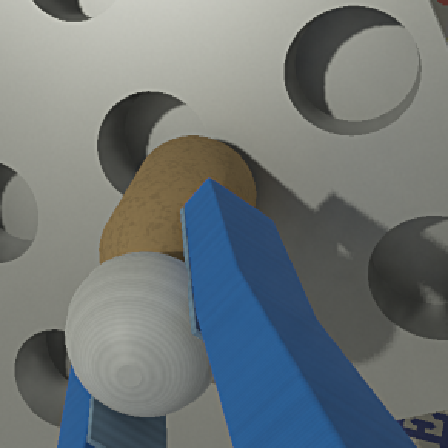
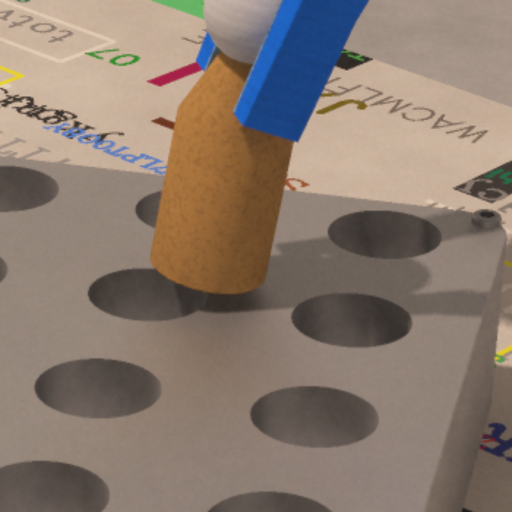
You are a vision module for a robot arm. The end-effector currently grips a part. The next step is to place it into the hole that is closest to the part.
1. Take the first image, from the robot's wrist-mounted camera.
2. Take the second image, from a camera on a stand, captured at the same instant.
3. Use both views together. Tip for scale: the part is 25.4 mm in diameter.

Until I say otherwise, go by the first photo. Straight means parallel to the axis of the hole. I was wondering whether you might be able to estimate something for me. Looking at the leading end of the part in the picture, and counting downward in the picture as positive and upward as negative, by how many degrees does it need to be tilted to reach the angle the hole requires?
+5.5°
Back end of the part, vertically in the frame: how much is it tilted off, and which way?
5.5°, down
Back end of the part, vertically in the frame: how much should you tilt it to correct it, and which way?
5.5°, up
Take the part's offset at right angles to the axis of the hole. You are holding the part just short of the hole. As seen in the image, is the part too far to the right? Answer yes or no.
Yes
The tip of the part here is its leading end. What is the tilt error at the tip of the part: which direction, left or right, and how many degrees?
Left, 6.5°
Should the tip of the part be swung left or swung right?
It should be swung right.
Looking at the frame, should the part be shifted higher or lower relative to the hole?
Higher
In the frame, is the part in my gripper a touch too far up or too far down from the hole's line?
down
